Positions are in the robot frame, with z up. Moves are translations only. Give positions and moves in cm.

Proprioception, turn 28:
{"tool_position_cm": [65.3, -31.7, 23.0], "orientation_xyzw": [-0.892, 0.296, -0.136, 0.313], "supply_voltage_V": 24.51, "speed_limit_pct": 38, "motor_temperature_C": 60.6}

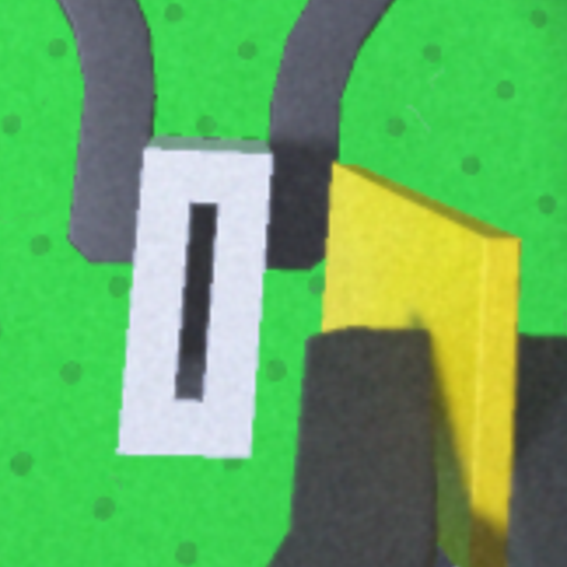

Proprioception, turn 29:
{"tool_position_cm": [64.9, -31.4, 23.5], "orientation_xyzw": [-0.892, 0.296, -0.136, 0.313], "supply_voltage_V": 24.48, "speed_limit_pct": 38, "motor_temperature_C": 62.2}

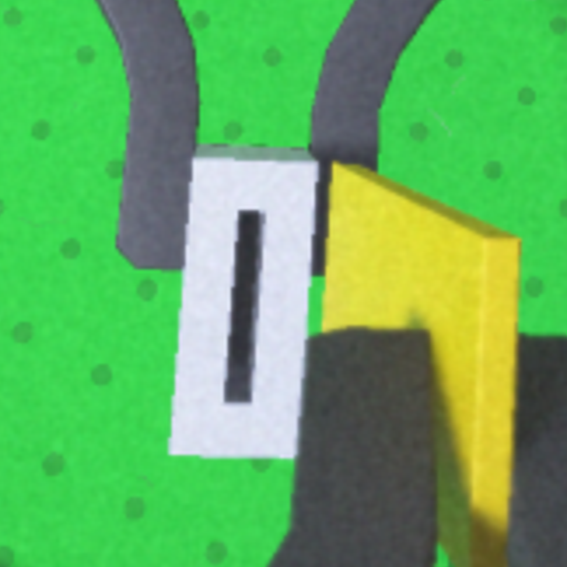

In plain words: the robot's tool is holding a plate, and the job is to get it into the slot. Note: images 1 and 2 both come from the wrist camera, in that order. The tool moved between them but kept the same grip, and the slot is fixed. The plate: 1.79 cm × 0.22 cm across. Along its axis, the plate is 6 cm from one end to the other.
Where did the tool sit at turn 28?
[65.3, -31.7, 23.0]

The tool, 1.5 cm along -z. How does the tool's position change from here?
[0.0, 0.0, -1.5]
